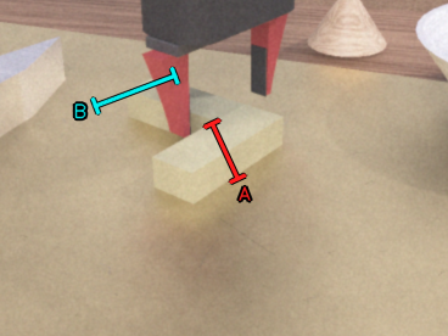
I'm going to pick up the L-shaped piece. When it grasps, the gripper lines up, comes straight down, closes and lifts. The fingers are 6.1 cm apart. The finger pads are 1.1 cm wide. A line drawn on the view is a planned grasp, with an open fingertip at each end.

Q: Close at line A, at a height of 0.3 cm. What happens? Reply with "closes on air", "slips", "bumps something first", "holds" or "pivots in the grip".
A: bumps something first
